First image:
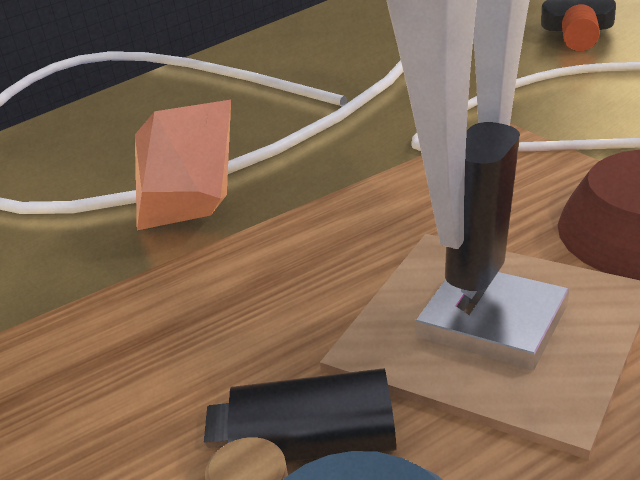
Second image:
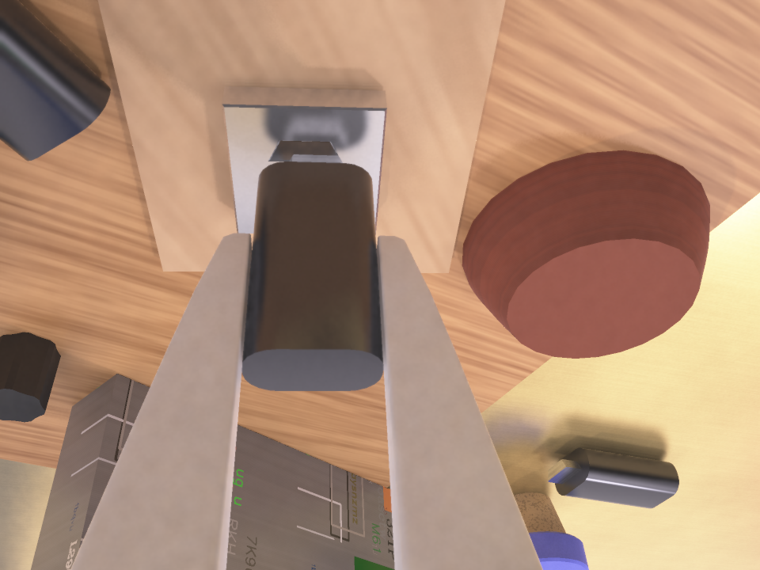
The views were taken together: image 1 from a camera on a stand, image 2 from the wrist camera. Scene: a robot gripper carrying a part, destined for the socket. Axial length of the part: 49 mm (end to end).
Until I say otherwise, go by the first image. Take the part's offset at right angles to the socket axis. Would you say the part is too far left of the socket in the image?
No
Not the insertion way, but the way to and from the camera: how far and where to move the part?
2.1 mm closer to the camera
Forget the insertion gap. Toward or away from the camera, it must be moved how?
Toward the camera
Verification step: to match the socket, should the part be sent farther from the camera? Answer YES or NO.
NO
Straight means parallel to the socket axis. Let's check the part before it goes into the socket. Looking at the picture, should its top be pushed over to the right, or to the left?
Left
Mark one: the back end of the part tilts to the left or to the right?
right
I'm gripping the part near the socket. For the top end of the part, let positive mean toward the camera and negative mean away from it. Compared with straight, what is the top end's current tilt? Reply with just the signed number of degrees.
2
